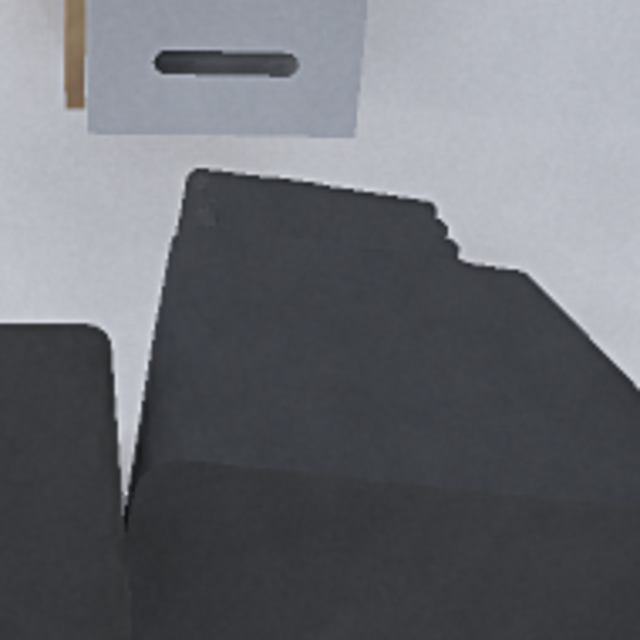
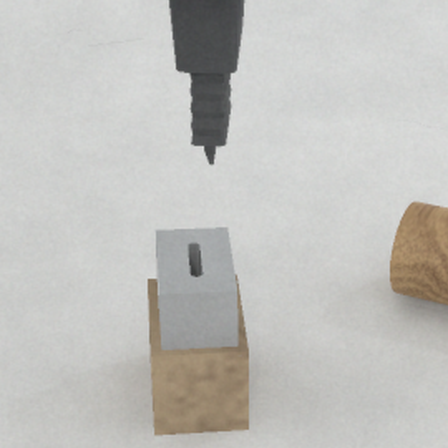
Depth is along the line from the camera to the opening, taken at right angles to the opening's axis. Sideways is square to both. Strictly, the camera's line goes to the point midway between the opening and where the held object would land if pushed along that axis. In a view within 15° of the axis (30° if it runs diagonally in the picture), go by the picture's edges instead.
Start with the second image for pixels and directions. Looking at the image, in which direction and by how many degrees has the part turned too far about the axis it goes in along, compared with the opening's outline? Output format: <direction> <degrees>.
clockwise 7
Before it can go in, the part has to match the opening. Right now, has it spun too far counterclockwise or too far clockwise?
clockwise
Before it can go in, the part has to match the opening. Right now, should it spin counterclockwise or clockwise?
counterclockwise
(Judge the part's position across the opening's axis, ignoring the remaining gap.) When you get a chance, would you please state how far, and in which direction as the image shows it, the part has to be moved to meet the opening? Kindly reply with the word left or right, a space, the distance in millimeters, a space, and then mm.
left 4 mm
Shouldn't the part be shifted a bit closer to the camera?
Yes
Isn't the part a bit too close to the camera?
No
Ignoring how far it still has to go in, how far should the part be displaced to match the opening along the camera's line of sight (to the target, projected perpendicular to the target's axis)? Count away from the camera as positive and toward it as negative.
-4 mm
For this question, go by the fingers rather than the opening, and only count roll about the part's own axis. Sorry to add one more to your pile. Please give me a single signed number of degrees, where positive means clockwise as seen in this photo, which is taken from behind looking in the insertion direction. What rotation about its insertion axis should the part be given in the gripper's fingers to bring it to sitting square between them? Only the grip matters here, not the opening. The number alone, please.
-7
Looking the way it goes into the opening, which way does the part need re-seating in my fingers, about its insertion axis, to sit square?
Counterclockwise
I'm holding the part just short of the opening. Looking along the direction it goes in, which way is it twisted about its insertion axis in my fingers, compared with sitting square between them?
Clockwise
